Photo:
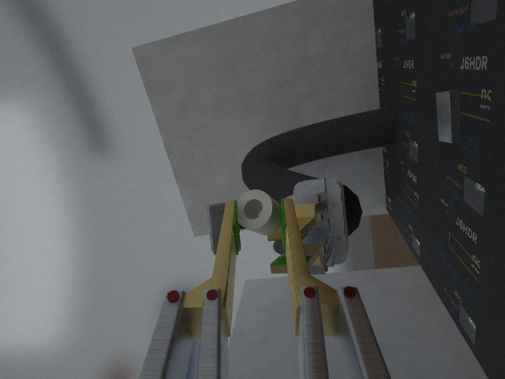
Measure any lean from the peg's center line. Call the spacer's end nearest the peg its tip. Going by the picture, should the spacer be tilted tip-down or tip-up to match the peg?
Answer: tip-up

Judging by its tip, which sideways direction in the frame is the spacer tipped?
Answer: Right

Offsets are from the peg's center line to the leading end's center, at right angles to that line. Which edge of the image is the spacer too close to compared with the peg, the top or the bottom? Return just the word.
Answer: top

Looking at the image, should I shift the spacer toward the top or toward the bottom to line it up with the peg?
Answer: Shift it toward the bottom of the image.

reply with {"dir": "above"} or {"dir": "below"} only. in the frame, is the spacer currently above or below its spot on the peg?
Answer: {"dir": "above"}

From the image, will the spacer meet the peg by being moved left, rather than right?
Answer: No

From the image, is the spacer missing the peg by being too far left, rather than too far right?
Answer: Yes

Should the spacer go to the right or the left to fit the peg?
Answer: It should go to the right.
